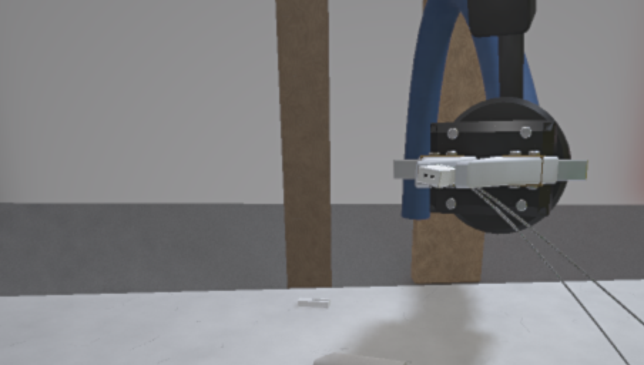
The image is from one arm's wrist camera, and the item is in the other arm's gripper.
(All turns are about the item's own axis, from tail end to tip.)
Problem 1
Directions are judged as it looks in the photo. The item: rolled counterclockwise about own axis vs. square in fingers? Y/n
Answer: No
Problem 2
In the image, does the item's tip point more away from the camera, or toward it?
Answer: Toward
